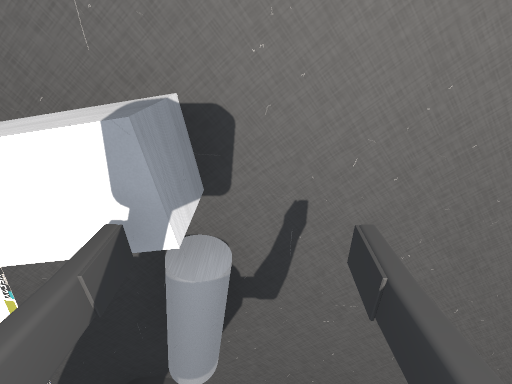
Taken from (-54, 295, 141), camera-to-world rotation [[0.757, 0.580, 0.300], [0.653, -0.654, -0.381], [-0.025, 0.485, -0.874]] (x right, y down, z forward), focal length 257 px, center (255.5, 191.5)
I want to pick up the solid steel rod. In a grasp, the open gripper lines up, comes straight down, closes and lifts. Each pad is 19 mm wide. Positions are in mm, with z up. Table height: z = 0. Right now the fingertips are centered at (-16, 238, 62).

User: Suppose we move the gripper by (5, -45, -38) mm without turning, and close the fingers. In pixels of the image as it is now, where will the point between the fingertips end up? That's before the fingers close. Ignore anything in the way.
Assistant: (202, 249)

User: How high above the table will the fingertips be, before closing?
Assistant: 24 mm

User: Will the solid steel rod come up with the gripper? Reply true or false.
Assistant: false
